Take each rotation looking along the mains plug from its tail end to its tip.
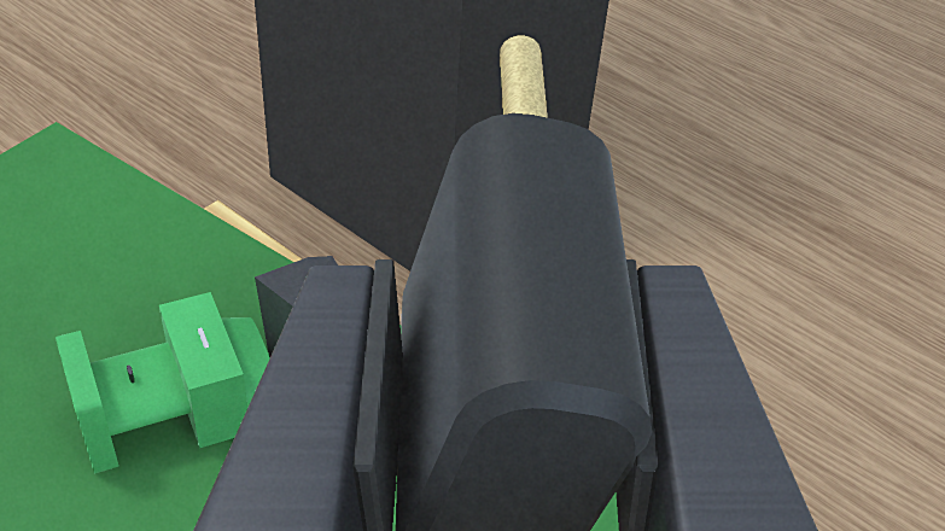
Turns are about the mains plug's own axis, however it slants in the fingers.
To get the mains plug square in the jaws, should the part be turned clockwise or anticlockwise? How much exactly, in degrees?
17° anticlockwise
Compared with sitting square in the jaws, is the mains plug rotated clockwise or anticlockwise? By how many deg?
17° clockwise
